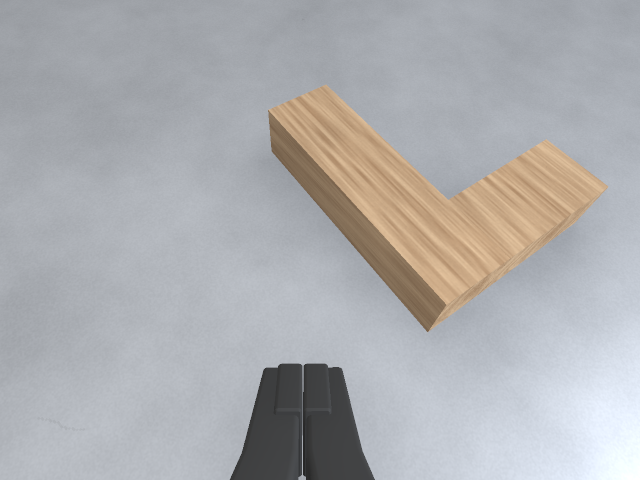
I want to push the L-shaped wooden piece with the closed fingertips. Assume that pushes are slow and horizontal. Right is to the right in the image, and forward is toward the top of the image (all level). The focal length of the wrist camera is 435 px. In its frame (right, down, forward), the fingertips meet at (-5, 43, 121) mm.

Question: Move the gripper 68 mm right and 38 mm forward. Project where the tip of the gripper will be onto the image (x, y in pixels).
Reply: (513, 275)

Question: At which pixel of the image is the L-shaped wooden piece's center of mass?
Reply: (421, 201)

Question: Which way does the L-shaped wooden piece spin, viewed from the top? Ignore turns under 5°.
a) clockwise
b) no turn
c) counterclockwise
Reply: c

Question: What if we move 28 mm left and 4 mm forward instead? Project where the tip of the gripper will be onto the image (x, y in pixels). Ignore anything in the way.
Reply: (204, 378)

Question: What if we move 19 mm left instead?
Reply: (234, 394)
